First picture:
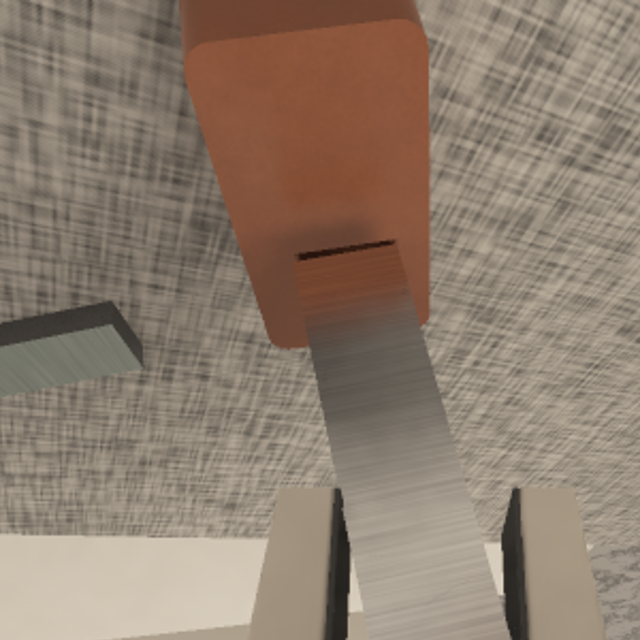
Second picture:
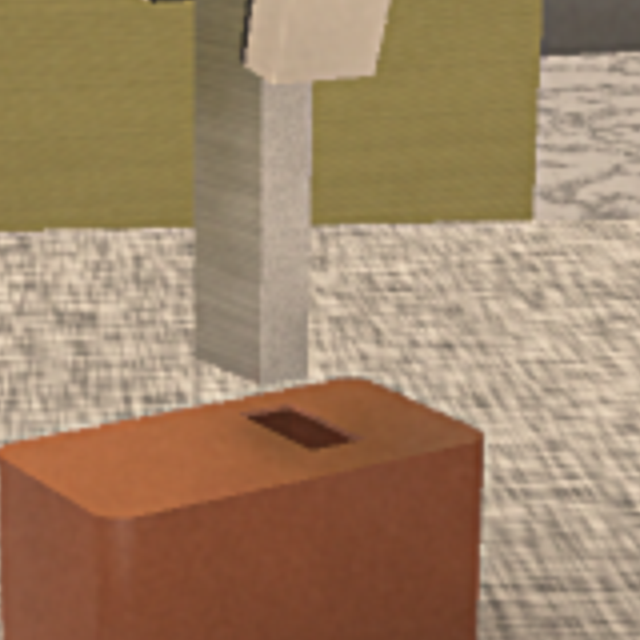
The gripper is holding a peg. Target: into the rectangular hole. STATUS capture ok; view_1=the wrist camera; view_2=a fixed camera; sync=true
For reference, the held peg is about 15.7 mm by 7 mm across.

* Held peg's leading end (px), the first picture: (347, 270)
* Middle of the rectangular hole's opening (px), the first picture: (349, 265)
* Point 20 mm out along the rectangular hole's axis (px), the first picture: (367, 358)
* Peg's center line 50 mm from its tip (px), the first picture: (421, 572)
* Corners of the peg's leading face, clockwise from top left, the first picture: (292, 262), (396, 244), (398, 277), (300, 295)
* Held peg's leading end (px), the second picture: (249, 367)
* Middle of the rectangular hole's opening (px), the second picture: (300, 426)
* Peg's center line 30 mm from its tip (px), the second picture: (251, 128)
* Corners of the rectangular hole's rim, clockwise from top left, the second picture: (242, 414), (289, 404), (360, 438), (312, 449)
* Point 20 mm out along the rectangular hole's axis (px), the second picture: (302, 275)
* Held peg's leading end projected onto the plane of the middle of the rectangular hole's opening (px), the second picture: (249, 439)
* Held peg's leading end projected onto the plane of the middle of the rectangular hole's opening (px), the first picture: (339, 226)
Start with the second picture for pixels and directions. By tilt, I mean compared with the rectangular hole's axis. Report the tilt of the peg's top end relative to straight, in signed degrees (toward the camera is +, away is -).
-3°
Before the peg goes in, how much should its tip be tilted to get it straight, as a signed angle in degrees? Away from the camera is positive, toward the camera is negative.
+3°
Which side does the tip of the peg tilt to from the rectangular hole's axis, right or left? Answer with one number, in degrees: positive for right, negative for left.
0
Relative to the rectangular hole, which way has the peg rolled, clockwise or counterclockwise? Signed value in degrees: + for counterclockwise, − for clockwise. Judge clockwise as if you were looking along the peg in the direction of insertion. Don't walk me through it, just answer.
0
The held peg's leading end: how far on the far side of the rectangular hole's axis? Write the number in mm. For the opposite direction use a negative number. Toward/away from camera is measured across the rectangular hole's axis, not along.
-5.1
